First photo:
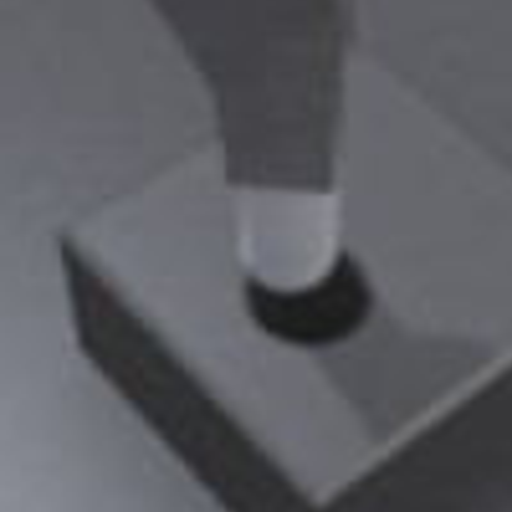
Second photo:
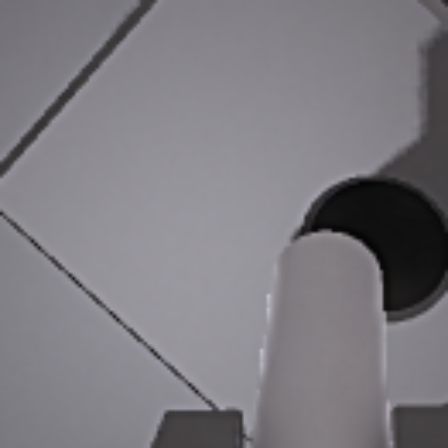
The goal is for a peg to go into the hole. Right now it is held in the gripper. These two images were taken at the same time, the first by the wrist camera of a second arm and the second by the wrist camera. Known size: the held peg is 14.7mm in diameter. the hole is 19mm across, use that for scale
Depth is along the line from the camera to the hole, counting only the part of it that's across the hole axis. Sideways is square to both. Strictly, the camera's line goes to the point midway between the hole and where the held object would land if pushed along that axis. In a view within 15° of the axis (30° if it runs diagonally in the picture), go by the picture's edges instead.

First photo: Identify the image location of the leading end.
(289, 248)
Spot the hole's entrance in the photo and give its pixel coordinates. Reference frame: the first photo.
(308, 292)
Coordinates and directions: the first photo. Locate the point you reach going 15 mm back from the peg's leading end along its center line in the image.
(287, 203)
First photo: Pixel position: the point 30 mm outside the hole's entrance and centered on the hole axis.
(313, 167)
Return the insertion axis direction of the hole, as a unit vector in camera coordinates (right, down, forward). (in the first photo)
[-0.02, 0.55, 0.83]
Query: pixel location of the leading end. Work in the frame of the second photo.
(326, 282)
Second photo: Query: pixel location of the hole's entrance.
(377, 250)
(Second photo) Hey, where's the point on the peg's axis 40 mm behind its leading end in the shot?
(321, 444)
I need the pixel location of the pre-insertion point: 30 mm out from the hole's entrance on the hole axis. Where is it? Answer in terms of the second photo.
(329, 356)
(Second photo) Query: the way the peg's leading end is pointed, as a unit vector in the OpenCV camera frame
[0.00, -0.36, 0.93]
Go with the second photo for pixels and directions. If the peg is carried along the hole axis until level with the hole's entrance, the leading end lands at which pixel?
(330, 274)
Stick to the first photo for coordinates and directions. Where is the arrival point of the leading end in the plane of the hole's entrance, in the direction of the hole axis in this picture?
(288, 258)
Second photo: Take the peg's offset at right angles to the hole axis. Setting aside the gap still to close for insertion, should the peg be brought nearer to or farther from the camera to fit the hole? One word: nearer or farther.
nearer
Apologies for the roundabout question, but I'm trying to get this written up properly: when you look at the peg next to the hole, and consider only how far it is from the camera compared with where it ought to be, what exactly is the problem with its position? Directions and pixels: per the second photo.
It's too far from the camera
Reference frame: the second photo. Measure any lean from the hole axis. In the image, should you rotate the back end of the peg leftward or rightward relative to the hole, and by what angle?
Leftward, 11°
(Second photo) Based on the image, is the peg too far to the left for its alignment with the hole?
Yes
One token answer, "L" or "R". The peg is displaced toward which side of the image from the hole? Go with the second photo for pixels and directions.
L
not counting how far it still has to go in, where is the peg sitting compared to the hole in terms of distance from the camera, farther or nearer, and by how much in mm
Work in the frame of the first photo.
farther, 6.8 mm
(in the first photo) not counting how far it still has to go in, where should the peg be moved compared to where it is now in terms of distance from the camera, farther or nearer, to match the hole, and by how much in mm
nearer, 6.8 mm
